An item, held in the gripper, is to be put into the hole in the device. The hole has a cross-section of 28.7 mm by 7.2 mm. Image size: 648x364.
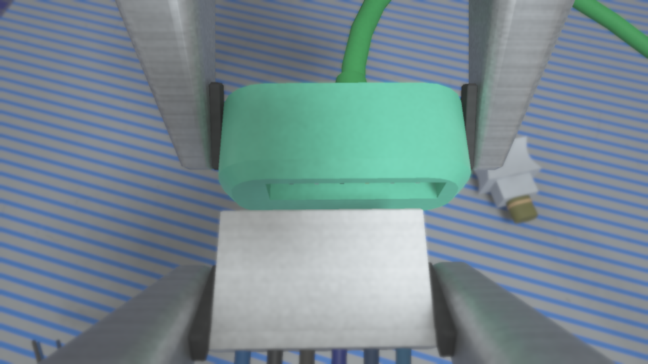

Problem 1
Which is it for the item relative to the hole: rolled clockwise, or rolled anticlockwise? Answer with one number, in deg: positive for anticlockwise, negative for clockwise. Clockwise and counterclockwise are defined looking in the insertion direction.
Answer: 0
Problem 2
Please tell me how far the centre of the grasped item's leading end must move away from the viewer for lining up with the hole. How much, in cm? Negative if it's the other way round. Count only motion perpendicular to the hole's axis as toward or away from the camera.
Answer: 0.70
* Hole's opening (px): (355, 191)
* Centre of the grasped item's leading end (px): (322, 216)
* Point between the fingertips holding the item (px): (322, 273)
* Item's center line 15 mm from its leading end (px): (323, 322)
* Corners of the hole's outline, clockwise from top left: (265, 183), (446, 182), (436, 198), (270, 200)
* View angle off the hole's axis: 68 degrees
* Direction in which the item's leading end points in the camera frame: [-0.02, -0.92, 0.39]
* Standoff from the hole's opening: 0.66 cm
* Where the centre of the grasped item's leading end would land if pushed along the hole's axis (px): (321, 175)
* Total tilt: 0 degrees
